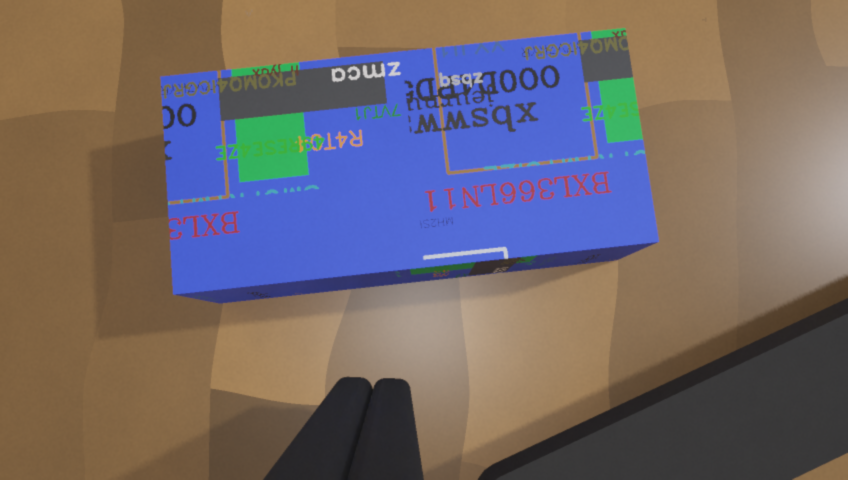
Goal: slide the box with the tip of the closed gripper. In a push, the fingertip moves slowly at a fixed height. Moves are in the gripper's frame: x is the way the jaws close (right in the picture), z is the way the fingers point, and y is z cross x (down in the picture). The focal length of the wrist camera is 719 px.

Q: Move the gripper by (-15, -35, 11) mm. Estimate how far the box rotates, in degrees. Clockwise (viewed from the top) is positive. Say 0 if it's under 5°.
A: 20
